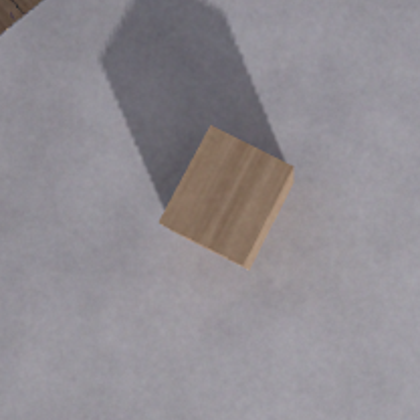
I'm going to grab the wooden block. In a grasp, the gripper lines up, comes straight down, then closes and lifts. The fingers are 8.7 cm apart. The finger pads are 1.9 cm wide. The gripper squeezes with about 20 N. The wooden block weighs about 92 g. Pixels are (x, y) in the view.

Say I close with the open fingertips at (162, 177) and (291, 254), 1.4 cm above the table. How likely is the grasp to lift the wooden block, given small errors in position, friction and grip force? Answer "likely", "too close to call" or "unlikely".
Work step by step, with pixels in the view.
Way in: clear.
The fingers overlap it by 3.8 cm from their tips.
Width at the pads: 5.0 cm
Once gripped, the pads press on it head-on.
Weight: about 92 g
Center of mass: (230, 201), 0.7 cm horizontally from the middle of where it's gripped
The pads can hold that.
Answer: likely
